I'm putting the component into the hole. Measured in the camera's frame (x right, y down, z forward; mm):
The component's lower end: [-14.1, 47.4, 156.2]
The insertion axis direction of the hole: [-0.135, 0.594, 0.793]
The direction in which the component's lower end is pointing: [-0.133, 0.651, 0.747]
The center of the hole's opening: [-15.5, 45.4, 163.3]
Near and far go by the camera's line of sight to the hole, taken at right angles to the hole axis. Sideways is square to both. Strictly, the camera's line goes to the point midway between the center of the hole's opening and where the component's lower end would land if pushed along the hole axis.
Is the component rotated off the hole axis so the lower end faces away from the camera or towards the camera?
Towards
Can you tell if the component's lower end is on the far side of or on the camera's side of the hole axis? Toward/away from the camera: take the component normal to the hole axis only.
Camera's side
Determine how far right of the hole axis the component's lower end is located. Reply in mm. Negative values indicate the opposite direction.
1.5
